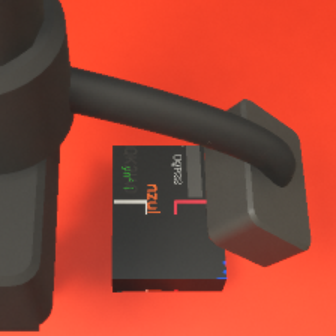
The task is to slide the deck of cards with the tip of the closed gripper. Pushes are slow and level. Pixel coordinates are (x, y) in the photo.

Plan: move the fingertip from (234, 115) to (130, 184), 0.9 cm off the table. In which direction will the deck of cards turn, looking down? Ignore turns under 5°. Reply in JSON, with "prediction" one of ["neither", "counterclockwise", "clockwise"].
{"prediction": "counterclockwise"}
